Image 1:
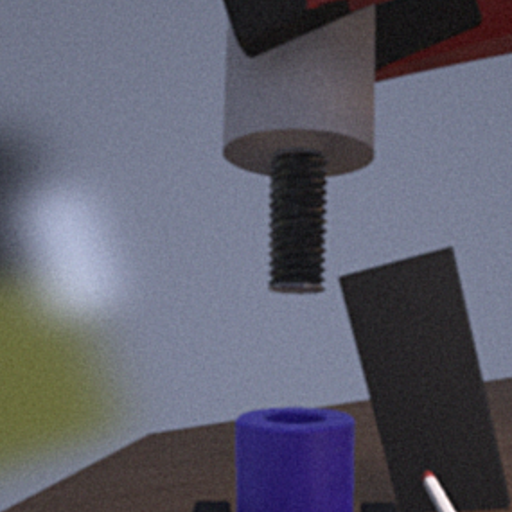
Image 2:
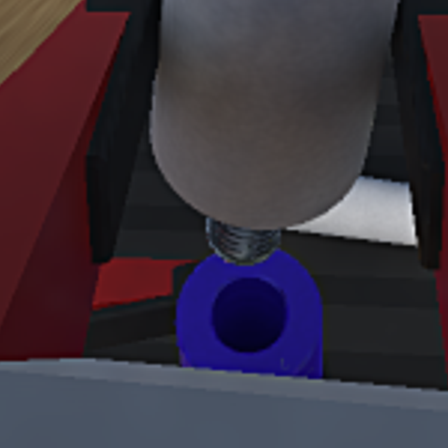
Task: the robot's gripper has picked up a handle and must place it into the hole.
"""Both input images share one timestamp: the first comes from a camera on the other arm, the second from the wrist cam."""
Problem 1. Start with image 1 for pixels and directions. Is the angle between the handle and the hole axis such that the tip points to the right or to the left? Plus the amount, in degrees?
left, 0.7 degrees
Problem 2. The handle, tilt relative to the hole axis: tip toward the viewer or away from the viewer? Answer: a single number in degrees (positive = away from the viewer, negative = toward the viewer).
-6.7
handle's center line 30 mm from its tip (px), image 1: [300, 62]
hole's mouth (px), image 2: [249, 312]
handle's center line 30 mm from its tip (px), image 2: [272, 42]
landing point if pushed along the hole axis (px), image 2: [248, 313]
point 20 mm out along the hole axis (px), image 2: [242, 215]
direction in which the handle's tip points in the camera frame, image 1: [-0.02, 1.00, 0.05]
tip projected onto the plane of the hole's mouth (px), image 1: [296, 417]
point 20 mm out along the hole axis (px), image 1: [295, 270]
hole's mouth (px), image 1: [295, 417]
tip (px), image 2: [243, 230]
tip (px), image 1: [296, 291]
